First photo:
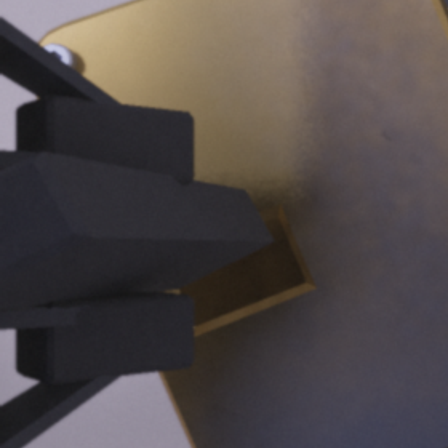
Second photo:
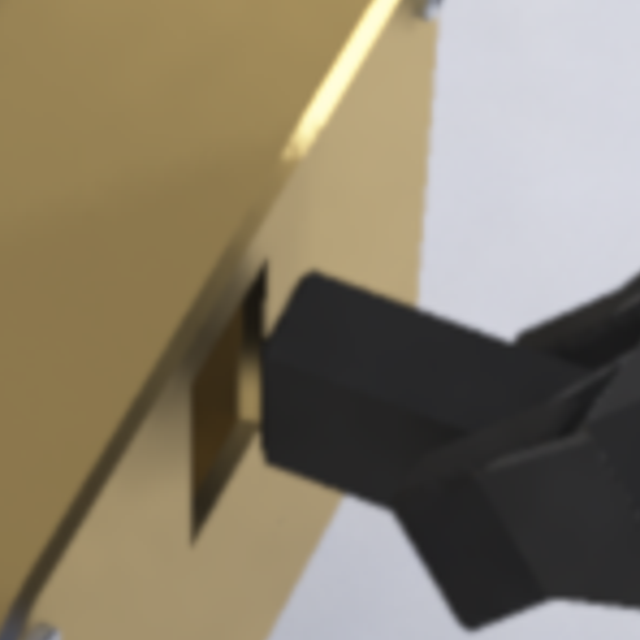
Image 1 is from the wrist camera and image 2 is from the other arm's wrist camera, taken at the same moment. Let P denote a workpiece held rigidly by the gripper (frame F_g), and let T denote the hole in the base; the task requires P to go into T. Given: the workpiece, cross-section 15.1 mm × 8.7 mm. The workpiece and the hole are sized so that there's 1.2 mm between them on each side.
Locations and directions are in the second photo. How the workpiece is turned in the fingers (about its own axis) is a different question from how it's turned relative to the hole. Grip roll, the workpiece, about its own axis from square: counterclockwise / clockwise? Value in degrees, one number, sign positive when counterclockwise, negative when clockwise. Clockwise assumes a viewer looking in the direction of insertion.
+28

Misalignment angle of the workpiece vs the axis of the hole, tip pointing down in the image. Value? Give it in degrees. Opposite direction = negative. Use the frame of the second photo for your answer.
-1

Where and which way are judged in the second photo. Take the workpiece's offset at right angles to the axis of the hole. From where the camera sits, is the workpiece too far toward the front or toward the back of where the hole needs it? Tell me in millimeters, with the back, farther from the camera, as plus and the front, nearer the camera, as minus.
+3 mm

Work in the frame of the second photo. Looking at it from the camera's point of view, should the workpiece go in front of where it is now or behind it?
front

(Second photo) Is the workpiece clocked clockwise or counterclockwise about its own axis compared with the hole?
Counterclockwise
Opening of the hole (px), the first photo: [233, 271]
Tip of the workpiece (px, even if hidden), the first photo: [214, 239]
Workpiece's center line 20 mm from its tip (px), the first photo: [146, 237]
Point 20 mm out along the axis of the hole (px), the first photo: [167, 277]
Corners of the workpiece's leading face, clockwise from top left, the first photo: [158, 239], [245, 197], [268, 239], [182, 282]
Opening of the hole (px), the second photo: [228, 404]
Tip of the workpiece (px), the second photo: [278, 364]
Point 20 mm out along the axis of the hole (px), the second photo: [473, 493]
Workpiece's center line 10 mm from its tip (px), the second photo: [399, 409]
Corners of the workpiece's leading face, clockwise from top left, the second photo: [298, 278], [297, 377], [260, 447], [259, 350]
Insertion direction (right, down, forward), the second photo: [-0.91, -0.30, 0.27]
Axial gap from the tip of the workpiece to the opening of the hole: 2 mm
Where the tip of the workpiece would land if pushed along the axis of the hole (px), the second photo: [256, 356]
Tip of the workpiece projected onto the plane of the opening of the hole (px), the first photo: [219, 239]
